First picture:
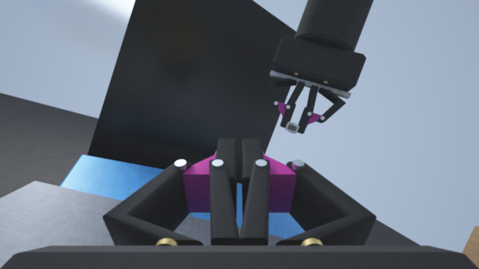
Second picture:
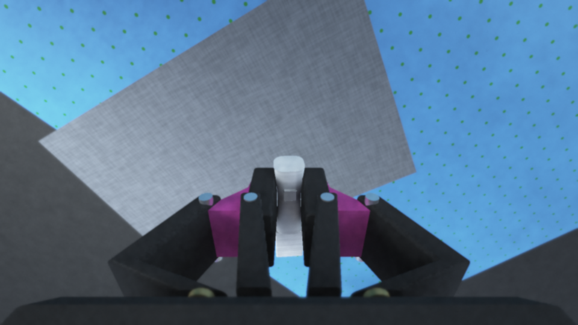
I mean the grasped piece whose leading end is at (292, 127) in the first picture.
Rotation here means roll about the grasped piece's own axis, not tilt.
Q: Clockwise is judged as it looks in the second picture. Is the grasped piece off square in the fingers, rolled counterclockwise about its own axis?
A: yes
